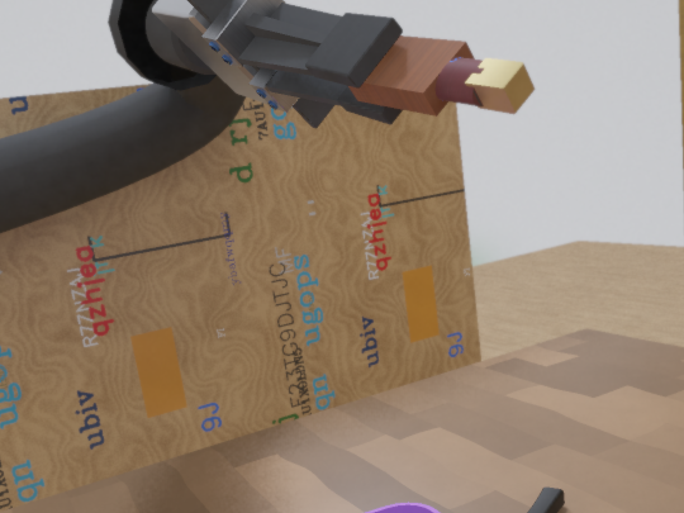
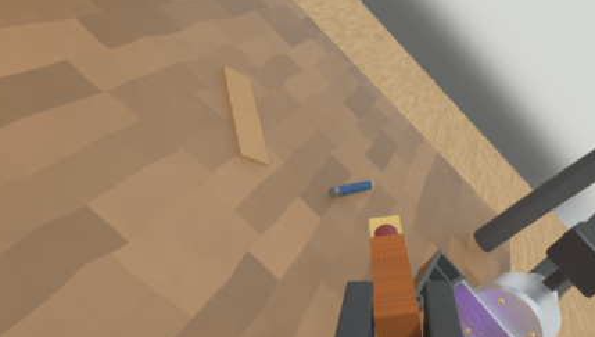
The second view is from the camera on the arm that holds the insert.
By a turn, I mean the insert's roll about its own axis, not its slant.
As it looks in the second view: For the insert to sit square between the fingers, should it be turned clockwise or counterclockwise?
clockwise
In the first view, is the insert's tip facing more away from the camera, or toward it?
toward
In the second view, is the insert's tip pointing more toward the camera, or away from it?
away
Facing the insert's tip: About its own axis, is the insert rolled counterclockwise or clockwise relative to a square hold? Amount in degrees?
6° clockwise
